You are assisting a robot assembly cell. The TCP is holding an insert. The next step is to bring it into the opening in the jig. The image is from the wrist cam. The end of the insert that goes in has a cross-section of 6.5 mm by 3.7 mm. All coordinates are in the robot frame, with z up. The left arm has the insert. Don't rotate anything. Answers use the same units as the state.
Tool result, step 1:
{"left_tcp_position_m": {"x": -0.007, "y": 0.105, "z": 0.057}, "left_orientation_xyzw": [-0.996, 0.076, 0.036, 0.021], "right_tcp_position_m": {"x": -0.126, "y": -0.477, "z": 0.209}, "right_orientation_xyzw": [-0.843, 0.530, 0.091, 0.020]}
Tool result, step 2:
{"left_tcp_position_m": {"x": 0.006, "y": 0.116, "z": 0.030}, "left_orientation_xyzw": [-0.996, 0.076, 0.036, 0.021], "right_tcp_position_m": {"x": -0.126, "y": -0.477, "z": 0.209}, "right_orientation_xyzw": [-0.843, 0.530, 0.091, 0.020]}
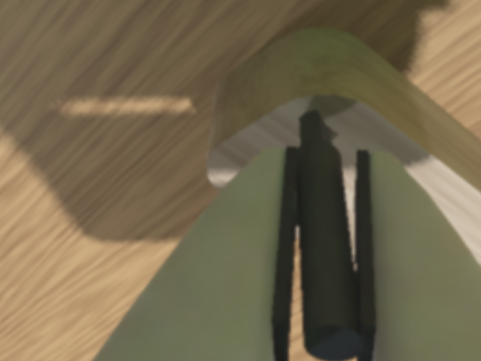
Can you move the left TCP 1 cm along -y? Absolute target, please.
{"x": 0.006, "y": 0.106, "z": 0.030}
